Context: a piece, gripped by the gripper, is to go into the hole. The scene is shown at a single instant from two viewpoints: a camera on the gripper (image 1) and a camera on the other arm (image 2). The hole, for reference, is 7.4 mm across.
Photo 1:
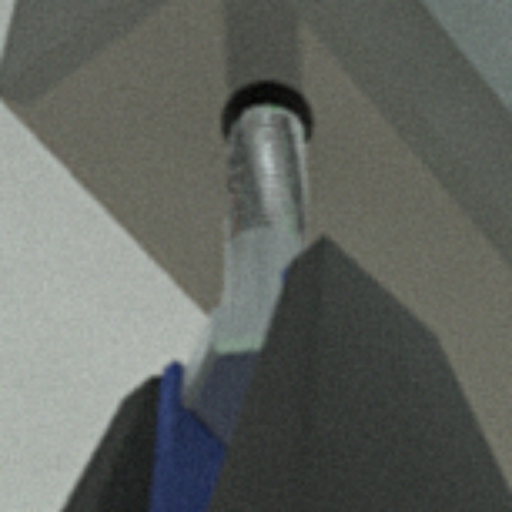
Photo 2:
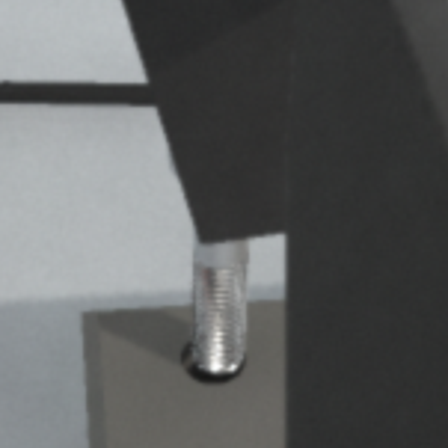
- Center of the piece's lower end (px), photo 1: (267,137)
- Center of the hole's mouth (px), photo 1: (267,122)
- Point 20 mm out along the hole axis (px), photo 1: (265,255)
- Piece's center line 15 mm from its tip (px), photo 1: (266,237)
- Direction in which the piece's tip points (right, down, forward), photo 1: [0.00, -0.58, 0.81]
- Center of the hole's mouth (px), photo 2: (213,358)
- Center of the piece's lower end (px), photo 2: (218,352)
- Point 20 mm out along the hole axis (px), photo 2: (215,242)
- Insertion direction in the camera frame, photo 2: [0.04, 0.68, 0.73]
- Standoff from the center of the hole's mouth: 1.4 mm
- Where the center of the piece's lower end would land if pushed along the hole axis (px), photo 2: (218,360)
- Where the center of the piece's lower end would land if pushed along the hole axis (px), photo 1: (267,129)

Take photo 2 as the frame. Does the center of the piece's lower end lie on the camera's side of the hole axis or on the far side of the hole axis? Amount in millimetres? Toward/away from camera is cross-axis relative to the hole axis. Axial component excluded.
0.3 mm to the camera's side

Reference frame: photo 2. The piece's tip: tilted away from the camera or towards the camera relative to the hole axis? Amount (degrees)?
0°
